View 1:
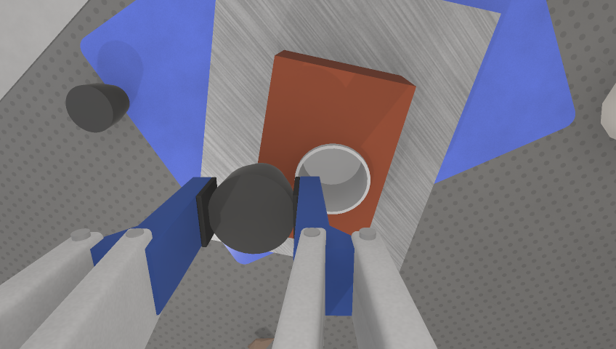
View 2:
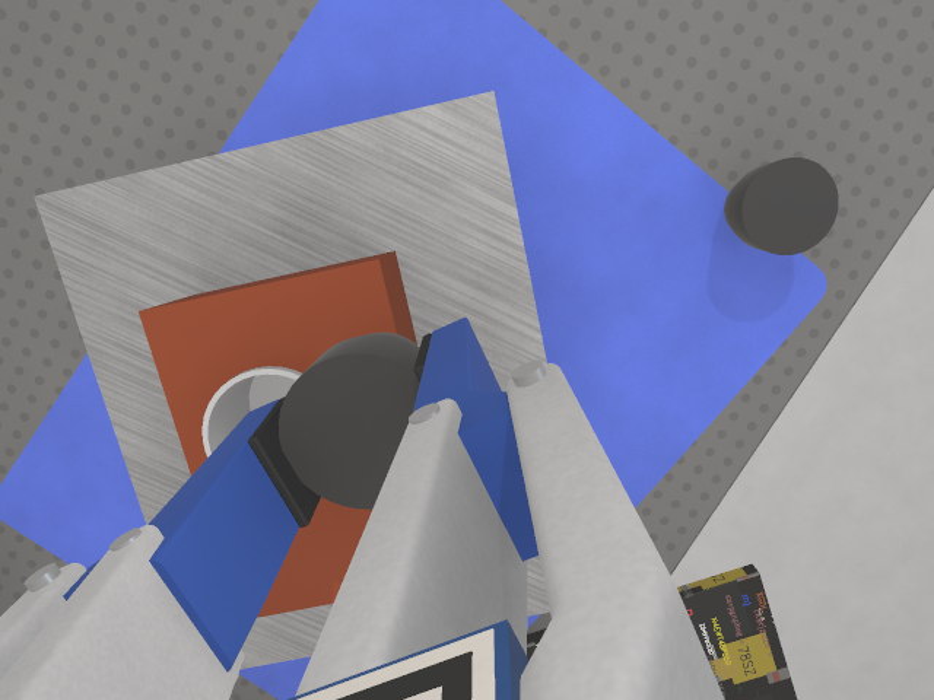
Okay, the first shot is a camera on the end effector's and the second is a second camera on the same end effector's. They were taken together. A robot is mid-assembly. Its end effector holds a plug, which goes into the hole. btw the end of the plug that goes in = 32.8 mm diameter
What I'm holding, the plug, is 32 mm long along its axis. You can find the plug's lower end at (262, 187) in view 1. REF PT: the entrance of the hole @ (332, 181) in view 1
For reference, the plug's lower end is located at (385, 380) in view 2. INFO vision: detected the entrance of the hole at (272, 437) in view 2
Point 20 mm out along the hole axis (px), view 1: (332, 200)
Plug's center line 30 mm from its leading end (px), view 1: (252, 213)
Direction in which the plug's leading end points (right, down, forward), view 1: [0.02, -0.31, 0.95]
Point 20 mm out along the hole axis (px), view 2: (247, 466)
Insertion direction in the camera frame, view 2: [0.01, -0.22, 0.98]
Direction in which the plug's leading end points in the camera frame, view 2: [0.02, -0.31, 0.95]
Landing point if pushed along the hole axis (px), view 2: (386, 377)
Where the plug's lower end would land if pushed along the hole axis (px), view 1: (263, 184)

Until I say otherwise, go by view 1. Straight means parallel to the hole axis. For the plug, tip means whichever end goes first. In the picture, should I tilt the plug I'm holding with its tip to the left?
No

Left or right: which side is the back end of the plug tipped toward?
Right

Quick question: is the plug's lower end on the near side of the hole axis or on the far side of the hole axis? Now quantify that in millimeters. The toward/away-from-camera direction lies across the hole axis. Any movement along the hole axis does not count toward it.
Far side, 9.0 mm

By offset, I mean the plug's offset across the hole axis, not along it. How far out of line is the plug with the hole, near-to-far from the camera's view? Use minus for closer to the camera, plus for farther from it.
+9.0 mm

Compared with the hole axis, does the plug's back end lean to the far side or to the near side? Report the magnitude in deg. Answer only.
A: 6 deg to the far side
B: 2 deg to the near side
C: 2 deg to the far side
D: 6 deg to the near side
D

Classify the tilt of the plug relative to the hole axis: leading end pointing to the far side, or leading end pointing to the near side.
Far side

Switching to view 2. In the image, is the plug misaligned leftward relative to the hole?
No

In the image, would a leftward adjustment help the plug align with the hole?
Yes
